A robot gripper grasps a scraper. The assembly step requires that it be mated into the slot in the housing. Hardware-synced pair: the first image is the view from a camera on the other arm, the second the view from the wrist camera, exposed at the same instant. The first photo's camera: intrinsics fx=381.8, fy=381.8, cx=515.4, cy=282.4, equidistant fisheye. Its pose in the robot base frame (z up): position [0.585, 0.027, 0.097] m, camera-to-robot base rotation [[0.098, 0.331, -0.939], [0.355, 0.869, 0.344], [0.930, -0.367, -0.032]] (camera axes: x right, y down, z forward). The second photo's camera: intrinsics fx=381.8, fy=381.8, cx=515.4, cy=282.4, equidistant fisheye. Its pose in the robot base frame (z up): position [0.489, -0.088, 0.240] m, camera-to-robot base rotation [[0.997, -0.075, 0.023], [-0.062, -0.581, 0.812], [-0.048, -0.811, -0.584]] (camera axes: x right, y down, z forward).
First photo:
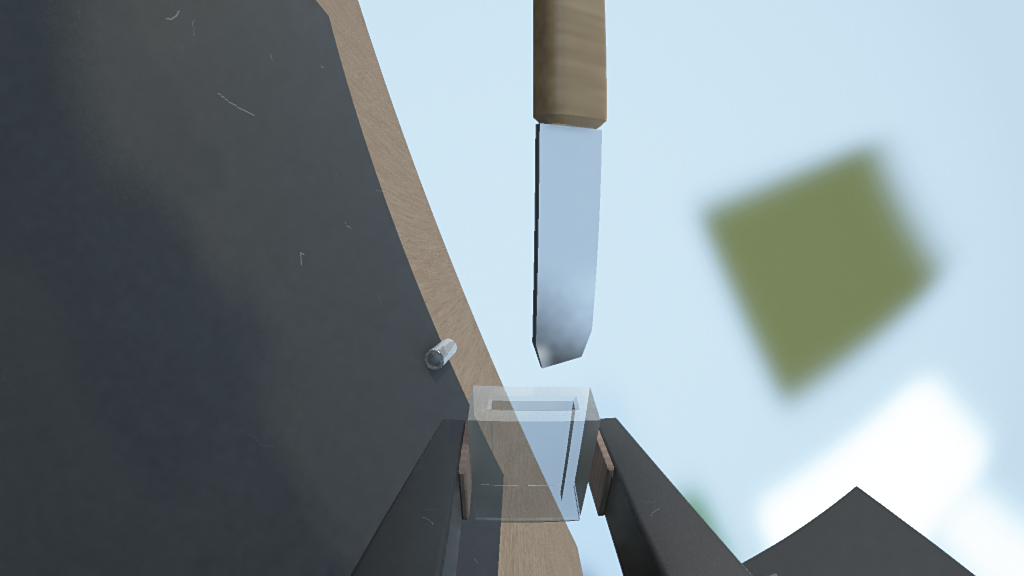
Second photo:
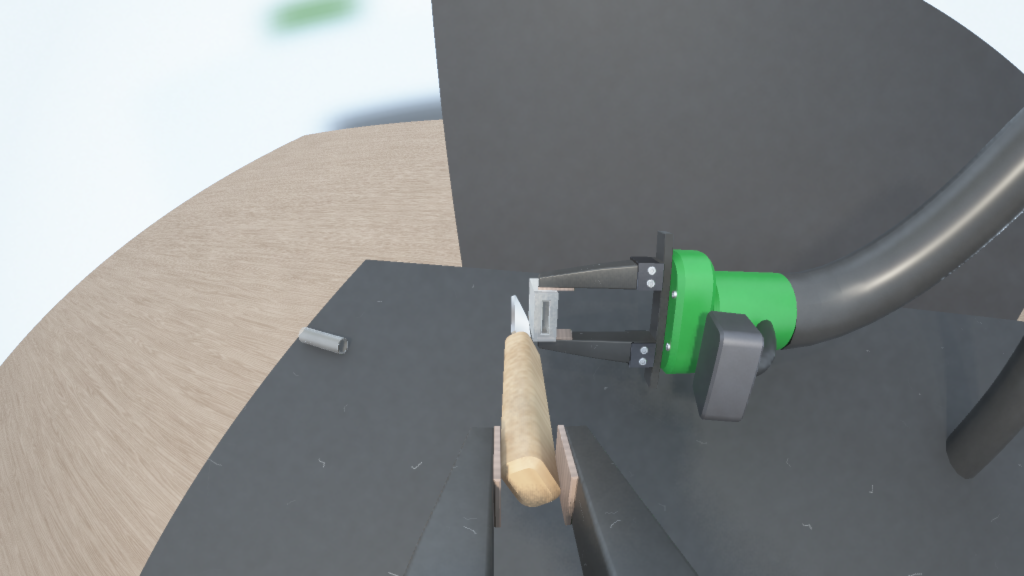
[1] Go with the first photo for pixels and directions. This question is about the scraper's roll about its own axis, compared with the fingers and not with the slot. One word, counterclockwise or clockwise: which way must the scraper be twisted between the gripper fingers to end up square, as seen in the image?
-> clockwise
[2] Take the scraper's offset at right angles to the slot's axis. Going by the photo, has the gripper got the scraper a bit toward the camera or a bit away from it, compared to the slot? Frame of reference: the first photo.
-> A bit away from the camera, 16.9 mm.
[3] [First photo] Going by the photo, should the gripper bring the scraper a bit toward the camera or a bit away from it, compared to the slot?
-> A bit toward the camera, 16.9 mm.
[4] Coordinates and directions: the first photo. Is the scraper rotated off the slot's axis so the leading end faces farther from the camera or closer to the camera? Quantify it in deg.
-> Closer, 2 degrees
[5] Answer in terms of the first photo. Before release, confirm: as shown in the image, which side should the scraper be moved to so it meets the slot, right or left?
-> Left
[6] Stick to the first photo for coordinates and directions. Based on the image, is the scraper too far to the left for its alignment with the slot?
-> No
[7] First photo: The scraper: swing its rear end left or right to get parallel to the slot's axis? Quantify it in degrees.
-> Right, 1 degree
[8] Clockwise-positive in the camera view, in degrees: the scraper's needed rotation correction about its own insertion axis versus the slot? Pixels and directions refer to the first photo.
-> 28°
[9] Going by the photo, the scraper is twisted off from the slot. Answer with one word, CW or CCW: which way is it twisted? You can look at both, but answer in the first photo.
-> CCW
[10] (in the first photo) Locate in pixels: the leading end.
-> [561, 361]
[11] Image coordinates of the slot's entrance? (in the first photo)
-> [533, 403]
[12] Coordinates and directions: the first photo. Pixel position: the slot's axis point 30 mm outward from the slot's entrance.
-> [539, 287]
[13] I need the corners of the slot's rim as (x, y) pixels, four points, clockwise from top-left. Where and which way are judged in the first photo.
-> [491, 397], [573, 398], [575, 407], [491, 407]
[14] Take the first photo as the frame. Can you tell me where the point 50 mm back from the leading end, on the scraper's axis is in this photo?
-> [569, 176]
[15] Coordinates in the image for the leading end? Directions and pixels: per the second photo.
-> [519, 305]
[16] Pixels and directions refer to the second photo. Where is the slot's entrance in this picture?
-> [545, 318]
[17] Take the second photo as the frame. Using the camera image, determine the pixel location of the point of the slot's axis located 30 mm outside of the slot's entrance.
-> [552, 336]
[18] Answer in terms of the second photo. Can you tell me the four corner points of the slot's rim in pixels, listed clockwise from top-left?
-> [543, 301], [549, 301], [548, 333], [541, 333]
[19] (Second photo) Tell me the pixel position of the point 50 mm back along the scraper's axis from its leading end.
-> [522, 338]
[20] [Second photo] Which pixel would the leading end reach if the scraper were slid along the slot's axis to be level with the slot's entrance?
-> [519, 304]
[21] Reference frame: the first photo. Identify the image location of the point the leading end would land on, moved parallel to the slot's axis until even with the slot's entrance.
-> [561, 368]
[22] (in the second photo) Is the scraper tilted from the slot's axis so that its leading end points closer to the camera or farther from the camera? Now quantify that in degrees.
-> 0 degrees
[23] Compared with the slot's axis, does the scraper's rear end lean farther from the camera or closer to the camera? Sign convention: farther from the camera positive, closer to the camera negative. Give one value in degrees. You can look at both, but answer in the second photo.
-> 0
